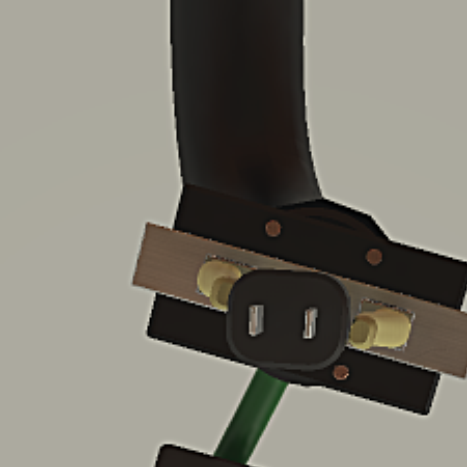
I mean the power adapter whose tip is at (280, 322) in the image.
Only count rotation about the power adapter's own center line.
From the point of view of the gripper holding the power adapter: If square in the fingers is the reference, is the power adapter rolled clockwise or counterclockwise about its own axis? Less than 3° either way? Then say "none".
clockwise
